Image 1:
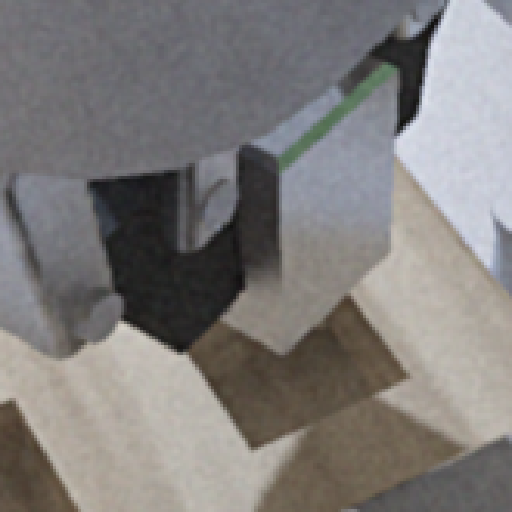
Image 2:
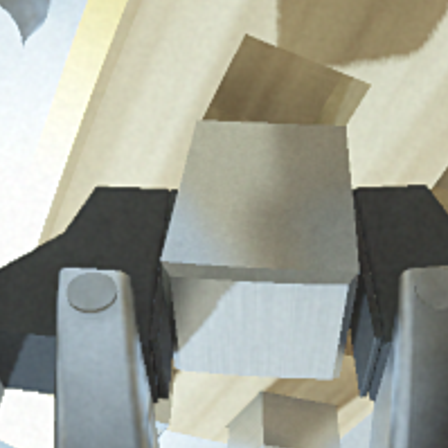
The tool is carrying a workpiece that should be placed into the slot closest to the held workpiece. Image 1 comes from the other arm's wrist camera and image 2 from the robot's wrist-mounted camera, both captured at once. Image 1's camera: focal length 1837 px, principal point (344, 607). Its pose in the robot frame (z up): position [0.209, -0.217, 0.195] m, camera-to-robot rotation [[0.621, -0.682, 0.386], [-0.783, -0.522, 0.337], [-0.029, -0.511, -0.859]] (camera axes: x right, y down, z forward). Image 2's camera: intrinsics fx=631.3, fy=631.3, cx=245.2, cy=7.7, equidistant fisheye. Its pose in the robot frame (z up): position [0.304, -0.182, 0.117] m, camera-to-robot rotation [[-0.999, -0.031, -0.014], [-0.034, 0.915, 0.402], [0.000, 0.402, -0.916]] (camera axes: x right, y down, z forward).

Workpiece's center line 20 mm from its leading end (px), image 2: (260, 298)
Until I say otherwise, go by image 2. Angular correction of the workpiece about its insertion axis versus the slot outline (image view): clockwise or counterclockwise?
clockwise
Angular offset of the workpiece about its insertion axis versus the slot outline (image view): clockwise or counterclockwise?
counterclockwise
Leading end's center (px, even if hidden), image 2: (269, 176)
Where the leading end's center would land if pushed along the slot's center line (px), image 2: (267, 134)
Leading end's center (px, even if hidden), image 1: (267, 270)
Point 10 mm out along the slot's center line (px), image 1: (284, 289)
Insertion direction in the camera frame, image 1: [0.03, 0.51, 0.86]
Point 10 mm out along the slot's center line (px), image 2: (283, 159)
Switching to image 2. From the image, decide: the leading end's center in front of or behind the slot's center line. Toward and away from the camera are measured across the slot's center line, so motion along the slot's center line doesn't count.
Behind
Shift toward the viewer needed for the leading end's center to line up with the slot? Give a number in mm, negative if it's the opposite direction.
3.1
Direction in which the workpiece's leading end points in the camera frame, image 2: [0.08, -0.41, 0.91]
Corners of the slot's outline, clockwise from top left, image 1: (170, 328), (324, 260), (411, 378), (252, 452)
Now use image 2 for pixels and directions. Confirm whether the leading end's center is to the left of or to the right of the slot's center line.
Left
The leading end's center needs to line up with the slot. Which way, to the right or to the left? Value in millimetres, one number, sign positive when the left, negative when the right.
-1.8
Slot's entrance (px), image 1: (289, 353)
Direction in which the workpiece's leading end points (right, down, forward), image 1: [-0.01, 0.57, 0.82]
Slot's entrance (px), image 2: (279, 114)
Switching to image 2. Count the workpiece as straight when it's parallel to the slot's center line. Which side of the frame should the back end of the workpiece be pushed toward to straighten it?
Right
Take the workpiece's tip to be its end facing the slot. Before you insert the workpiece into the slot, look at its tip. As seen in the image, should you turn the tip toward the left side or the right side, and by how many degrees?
The left side, 4 degrees
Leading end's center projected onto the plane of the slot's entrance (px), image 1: (273, 329)
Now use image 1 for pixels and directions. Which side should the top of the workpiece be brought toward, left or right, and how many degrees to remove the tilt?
Left, 3°
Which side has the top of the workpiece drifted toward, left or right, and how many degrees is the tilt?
Right, 3°
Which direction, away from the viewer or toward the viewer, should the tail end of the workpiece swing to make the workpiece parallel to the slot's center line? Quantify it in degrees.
Toward, 4 degrees
